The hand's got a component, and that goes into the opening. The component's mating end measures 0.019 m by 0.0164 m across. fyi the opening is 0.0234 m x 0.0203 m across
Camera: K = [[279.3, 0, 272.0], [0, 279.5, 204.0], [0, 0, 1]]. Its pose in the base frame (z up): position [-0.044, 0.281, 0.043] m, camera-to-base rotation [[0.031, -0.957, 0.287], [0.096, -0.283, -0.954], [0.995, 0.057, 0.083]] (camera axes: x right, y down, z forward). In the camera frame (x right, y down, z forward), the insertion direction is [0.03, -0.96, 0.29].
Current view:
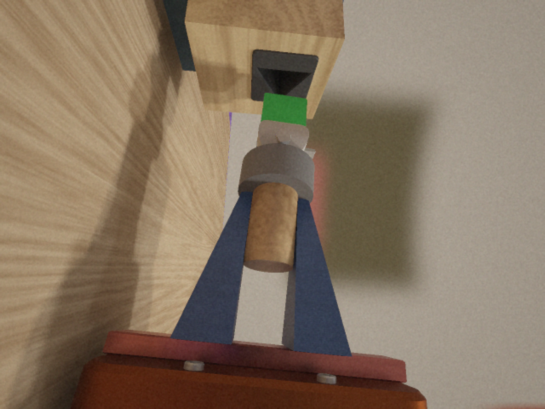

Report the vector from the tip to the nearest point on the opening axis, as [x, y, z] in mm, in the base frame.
[0.0, 0.9, -1.8]
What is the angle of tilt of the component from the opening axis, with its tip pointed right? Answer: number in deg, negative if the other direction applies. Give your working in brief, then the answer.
Tip at (284, 104)
50 mm back along its center line: (274, 204)
If it were straight, that would be at (282, 209)
The difference has a component of 8.1 px left
At about 2.53 px/mm, that's 8.1 / 2.53 = 3.2 mm
Its back end leans asin(3.2 / 50) = 4° that way, so its tip points right
Answer: 4
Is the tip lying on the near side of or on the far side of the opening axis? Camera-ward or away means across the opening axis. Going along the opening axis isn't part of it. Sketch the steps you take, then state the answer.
Tip at (284, 104), opening at (281, 81)
Gap along the axis ≈ 11.2 mm
Pushed straight in, it lands at (285, 83)
Its miss has a component of 1.7 px to the far side
Scale that way ≈ 1.51 px/mm
Offset = 1.7 / 1.51 = 1.1 mm
Answer: far side
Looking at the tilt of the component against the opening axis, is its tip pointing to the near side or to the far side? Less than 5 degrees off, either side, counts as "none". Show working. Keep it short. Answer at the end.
Tip at (284, 104)
50 mm back along its center line: (274, 204)
If it were straight, that would be at (282, 209)
The difference has a component of 4.2 px to the near side
At about 0.71 px/mm, that's 4.2 / 0.71 = 5.9 mm
Its back end leans asin(5.9 / 50) = 7° that way, so its tip points to the far side
Answer: far side
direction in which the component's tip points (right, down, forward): [0.10, -0.91, 0.40]
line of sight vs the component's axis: 47 degrees
